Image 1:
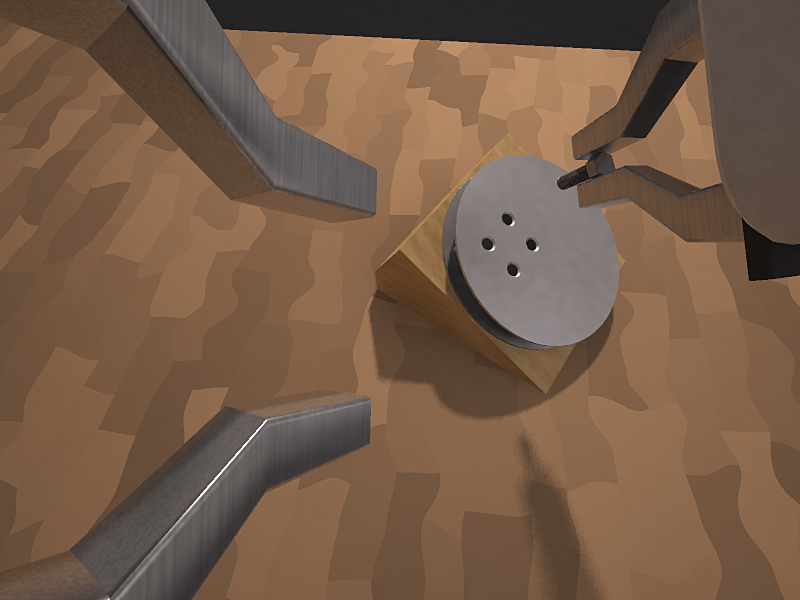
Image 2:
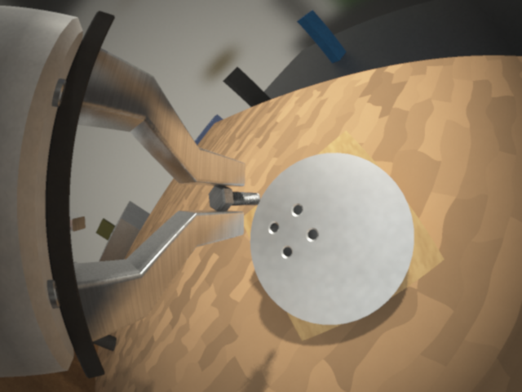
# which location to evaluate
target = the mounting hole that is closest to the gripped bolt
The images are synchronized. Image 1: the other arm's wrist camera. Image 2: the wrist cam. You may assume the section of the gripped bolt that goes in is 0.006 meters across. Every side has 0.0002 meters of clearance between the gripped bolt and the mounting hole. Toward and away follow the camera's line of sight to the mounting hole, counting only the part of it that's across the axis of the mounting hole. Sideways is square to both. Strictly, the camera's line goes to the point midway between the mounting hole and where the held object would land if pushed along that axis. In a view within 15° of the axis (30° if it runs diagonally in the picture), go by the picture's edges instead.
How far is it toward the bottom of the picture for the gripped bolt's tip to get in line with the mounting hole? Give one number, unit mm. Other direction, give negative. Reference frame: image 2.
-1.5
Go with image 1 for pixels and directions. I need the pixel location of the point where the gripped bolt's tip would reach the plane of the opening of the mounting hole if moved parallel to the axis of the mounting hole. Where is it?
[505, 220]
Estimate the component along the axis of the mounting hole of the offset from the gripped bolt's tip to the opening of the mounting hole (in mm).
41.9
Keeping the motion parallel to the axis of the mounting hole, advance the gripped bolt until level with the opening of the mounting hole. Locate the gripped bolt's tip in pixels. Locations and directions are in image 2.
[293, 211]
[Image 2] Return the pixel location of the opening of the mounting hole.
[297, 209]
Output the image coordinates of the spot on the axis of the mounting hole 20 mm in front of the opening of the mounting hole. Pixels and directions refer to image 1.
[533, 202]
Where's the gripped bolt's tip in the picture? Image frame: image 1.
[562, 183]
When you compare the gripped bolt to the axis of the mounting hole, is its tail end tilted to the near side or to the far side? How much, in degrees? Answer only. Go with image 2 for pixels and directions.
1.3° to the far side
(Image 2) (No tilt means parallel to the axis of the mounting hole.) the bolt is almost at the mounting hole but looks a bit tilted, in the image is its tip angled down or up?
its tip is angled up.
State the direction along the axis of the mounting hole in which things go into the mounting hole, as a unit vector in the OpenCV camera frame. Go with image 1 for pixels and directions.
[-0.38, 0.21, 0.90]
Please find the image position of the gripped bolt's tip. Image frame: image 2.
[255, 199]
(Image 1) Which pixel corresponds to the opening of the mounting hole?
[508, 218]
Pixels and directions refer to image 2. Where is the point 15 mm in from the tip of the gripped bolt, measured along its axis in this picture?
[232, 198]
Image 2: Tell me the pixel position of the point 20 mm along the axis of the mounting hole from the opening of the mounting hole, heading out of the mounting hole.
[282, 204]
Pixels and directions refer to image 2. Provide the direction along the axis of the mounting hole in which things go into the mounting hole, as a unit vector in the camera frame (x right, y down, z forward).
[0.55, 0.19, 0.81]
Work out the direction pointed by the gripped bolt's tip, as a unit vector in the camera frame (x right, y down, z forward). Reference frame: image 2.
[0.62, 0.02, 0.79]
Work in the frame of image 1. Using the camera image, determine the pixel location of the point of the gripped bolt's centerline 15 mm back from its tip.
[587, 172]
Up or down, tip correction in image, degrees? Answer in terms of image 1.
Down 7.1°
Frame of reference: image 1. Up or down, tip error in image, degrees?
Up 7.1°
